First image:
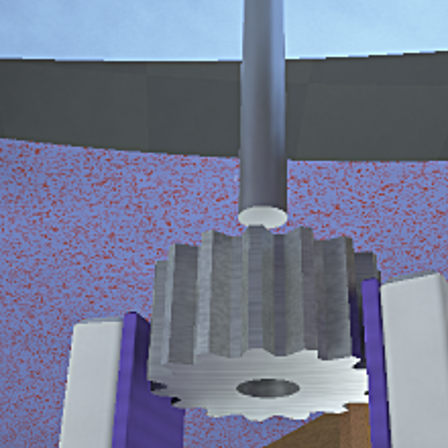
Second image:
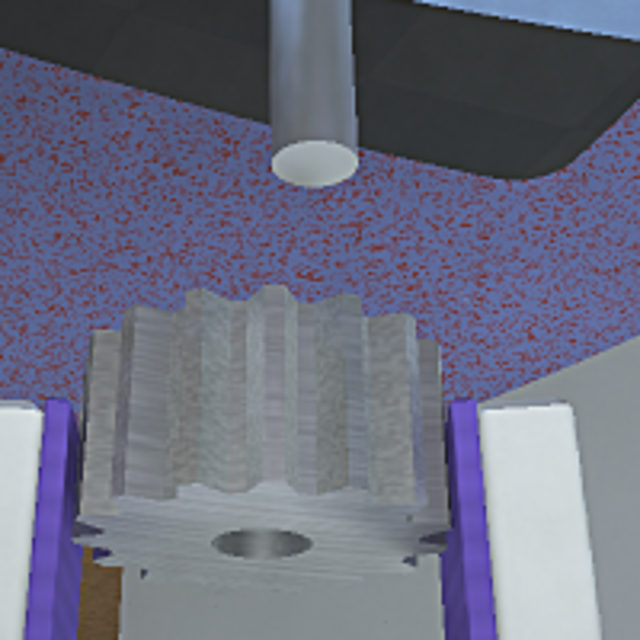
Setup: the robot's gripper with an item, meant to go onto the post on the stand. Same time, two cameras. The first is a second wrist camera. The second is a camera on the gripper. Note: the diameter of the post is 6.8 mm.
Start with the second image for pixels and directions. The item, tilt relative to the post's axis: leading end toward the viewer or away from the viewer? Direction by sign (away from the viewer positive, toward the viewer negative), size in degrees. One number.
0
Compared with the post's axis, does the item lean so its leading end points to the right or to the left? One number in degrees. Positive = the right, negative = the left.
0
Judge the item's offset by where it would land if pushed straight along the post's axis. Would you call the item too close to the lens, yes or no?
No
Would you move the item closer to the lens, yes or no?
Yes
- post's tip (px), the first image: (262, 217)
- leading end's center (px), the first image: (267, 275)
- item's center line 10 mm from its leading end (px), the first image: (268, 347)
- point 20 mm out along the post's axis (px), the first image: (262, 347)
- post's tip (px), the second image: (314, 164)
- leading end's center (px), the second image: (262, 365)
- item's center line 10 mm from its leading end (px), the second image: (261, 479)
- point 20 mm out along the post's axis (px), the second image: (320, 389)
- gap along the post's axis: 13.8 mm
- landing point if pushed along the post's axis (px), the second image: (262, 220)
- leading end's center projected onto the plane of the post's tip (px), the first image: (267, 183)
